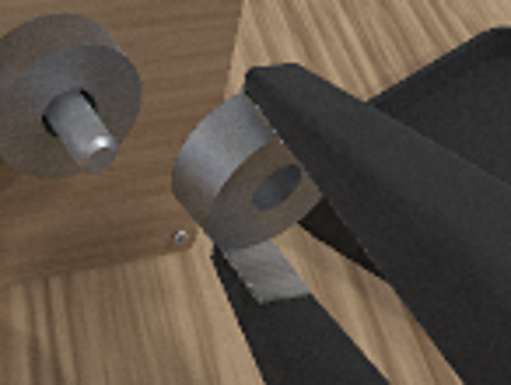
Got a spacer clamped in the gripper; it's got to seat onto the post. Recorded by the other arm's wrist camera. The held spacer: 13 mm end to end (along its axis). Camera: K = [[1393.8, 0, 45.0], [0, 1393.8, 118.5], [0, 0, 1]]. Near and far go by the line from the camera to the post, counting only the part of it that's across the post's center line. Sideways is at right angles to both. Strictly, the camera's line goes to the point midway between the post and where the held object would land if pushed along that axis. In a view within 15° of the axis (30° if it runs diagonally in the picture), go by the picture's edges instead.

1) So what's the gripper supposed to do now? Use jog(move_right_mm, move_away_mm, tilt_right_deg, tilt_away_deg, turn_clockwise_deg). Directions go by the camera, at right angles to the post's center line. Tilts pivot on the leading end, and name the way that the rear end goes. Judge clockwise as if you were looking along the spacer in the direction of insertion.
jog(-23.7, -17.4, -3, -11, 0)
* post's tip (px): (101, 159)
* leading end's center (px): (238, 146)
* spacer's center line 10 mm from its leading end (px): (267, 177)
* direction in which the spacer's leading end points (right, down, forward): [-0.50, -0.62, 0.60]
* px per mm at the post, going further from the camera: 3.6
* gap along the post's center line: 4 mm
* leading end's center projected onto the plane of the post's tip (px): (230, 136)
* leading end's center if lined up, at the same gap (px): (108, 169)
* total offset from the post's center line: 29 mm
